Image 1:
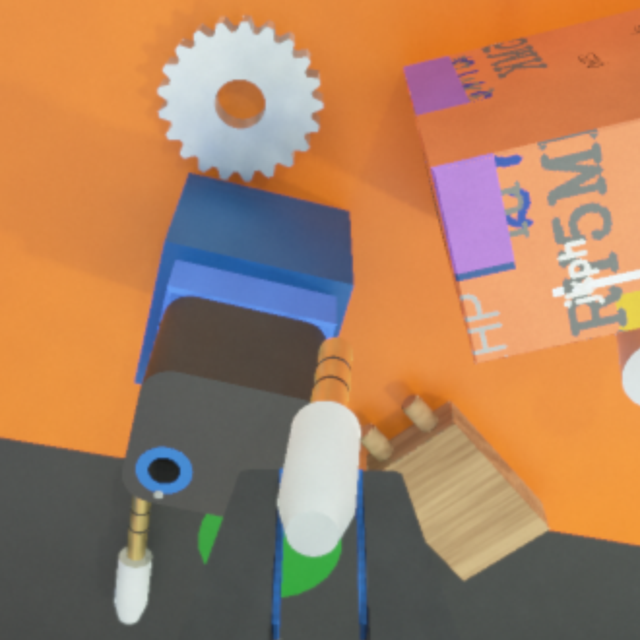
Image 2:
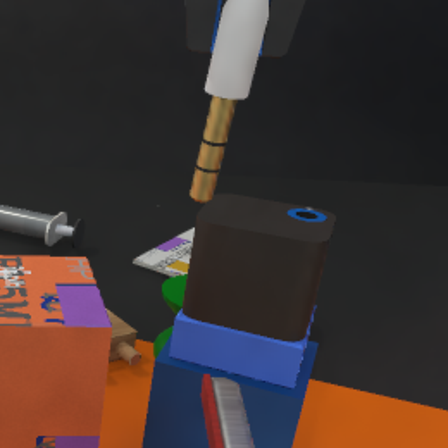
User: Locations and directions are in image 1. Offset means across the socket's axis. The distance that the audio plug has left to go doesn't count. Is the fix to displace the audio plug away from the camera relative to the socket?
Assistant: Yes
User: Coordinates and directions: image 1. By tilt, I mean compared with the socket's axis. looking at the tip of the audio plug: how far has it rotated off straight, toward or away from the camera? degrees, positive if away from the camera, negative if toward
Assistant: +4°
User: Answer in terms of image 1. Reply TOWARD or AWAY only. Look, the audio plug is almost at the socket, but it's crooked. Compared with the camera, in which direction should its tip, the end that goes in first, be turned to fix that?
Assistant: TOWARD
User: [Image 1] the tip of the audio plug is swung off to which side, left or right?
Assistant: right
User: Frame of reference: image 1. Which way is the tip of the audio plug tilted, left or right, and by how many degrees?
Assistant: Right, 4 degrees
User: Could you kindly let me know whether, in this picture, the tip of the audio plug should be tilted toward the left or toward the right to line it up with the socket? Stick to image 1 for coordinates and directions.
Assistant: The tip should be tilted toward the left.
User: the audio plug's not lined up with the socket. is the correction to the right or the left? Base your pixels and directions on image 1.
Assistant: to the left
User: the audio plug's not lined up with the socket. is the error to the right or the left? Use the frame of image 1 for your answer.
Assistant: to the right
